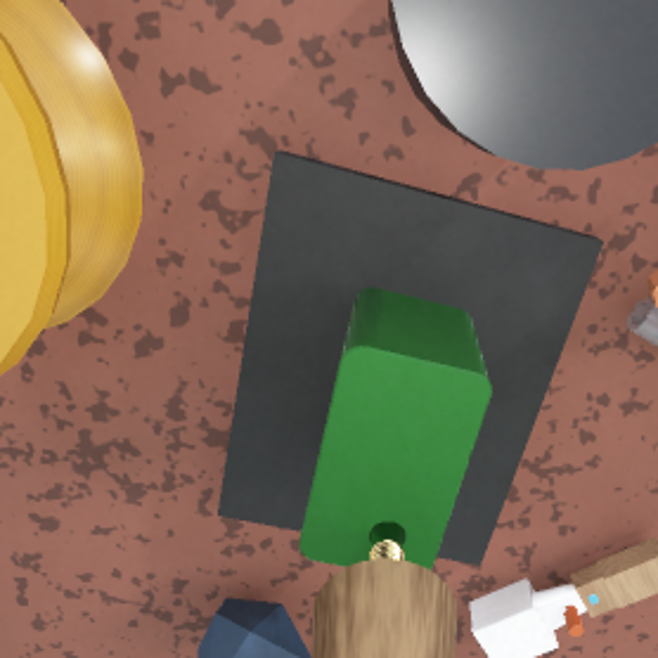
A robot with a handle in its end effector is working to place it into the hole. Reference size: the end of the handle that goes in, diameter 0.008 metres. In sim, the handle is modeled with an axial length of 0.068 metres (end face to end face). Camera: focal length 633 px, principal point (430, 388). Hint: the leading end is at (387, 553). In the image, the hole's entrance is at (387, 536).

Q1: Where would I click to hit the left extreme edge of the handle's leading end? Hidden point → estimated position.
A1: (370, 552)
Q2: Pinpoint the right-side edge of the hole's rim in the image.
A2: (406, 536)
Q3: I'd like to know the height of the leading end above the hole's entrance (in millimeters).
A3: 2.7 mm
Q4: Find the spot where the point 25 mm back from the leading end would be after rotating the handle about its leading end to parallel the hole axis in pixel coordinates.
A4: (384, 637)
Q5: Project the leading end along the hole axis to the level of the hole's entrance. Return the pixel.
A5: (387, 545)
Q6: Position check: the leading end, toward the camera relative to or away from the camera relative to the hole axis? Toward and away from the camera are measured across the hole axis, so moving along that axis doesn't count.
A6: away
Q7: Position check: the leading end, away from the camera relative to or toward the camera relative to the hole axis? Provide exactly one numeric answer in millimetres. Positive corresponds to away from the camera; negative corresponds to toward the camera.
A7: +2.7
